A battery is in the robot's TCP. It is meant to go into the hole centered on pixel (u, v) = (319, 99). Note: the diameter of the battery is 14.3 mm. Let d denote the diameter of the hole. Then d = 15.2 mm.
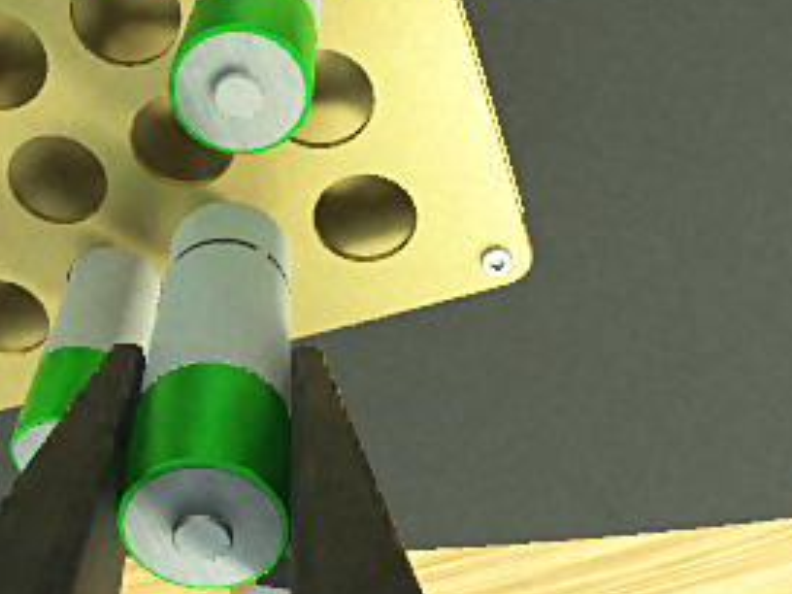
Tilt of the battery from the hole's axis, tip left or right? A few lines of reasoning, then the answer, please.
Tip at [229, 254]
50 mm back along its center line: [202, 530]
If it were straight, that would be at [175, 586]
The difference has a component of 23.5 px right
At about 12.07 px/mm, that's 23.5 / 12.07 = 1.9 mm
Its tail end leans asin(1.9 / 50) = 2° that way, so its tip points left
=> Left
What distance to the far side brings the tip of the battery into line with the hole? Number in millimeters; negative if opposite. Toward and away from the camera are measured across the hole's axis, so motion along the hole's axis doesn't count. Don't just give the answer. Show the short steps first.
Tip at [229, 254], hole at [319, 99]
Gap along the axis ≈ 25.6 mm
Pushed straight in, it lands at [248, 151]
Its miss has a component of 60.2 px to the far side
Scale that way ≈ 6.39 px/mm
Offset = 60.2 / 6.39 = 9.4 mm
=> -9.4
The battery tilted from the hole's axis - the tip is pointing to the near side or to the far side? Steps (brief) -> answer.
Tip at [229, 254]
50 mm back along its center line: [202, 530]
If it were straight, that would be at [175, 586]
The difference has a component of 53.6 px to the near side
At about 7.45 px/mm, that's 53.6 / 7.45 = 7.2 mm
Its tail end leans asin(7.2 / 50) = 8° that way, so its tip points to the far side
=> Far side
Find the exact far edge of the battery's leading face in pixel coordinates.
[224, 305]
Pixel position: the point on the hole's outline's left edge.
[263, 92]
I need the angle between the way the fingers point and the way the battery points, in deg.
1 deg
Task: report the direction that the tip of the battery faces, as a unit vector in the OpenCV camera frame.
[-0.03, -0.42, 0.91]
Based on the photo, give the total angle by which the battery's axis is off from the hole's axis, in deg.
9 deg
